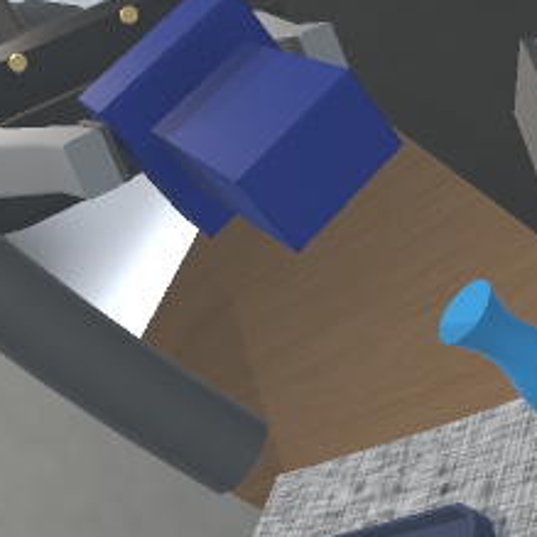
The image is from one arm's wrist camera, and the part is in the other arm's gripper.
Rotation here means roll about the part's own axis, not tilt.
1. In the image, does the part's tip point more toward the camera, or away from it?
toward
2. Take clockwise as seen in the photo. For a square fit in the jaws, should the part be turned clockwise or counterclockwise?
clockwise
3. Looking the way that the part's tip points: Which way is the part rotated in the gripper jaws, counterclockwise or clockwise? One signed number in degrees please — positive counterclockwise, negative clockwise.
-19
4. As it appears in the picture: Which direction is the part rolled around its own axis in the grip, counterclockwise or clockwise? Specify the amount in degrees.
counterclockwise, 19°
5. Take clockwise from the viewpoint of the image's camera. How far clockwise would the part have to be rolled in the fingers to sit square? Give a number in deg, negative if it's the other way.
19
